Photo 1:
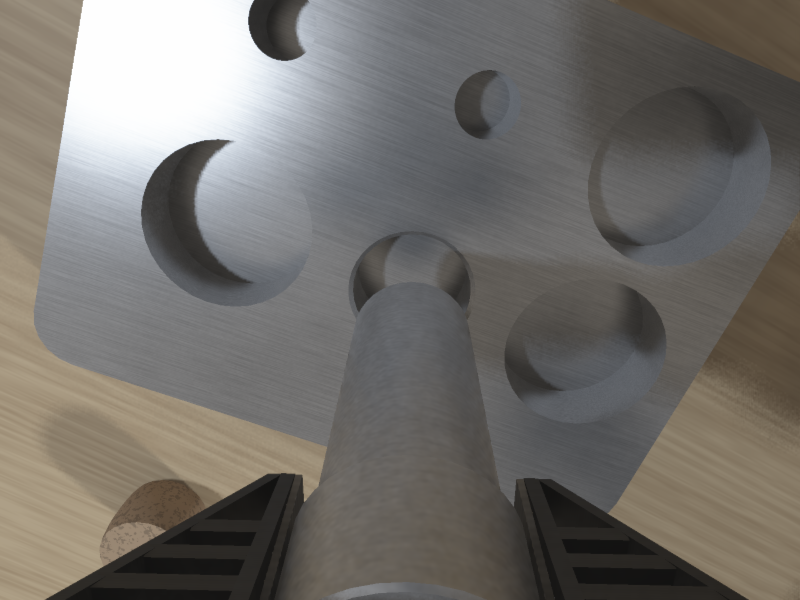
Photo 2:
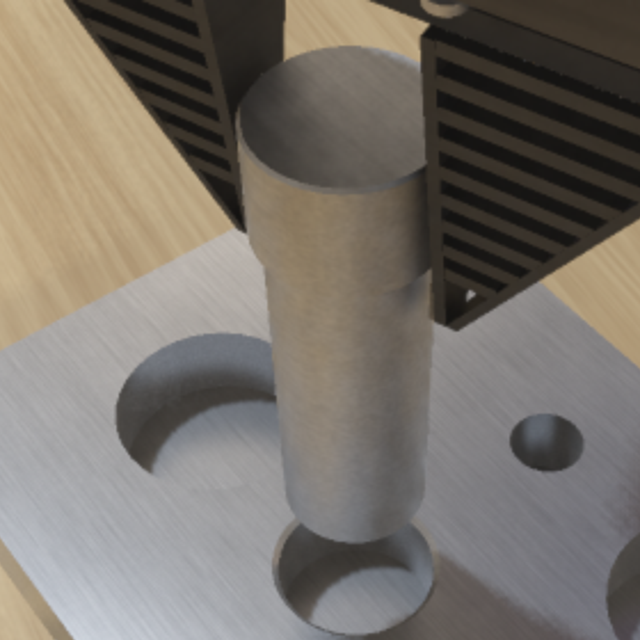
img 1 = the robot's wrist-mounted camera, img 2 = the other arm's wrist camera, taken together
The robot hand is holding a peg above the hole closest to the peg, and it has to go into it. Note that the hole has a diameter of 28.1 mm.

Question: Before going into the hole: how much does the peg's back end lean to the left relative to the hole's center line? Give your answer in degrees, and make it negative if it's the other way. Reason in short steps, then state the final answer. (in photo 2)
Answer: Leading end at [355, 491]
50 mm back along its center line: [350, 276]
If it were straight, that would be at [352, 274]
The difference has a component of 1.9 px to the left
At about 7.39 px/mm, that's 1.9 / 7.39 = 0.3 mm
Its back end leans asin(0.3 / 50) = 0° that way
So: 0
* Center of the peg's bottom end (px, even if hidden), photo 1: [411, 331]
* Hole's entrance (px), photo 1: [411, 293]
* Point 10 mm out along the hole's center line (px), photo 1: [411, 308]
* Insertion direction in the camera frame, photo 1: [0.02, -0.36, 0.93]
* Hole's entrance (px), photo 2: [355, 563]
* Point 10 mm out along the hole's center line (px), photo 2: [355, 532]
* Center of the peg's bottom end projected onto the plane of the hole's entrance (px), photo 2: [355, 564]
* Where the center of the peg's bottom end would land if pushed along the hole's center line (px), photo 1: [412, 293]
